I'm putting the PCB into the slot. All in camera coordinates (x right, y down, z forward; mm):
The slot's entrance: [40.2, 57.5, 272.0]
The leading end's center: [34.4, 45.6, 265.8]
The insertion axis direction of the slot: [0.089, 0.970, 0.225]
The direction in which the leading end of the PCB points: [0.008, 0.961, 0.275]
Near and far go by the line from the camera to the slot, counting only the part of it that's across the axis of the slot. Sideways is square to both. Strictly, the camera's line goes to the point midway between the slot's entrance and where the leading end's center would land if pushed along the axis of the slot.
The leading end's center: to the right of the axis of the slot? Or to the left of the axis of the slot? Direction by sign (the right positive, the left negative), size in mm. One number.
-4.2
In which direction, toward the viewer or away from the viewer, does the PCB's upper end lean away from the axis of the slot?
Toward
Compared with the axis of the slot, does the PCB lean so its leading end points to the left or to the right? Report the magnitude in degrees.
5° left
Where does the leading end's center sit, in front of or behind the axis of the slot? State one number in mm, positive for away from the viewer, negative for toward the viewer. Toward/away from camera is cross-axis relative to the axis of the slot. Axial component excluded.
-3.8
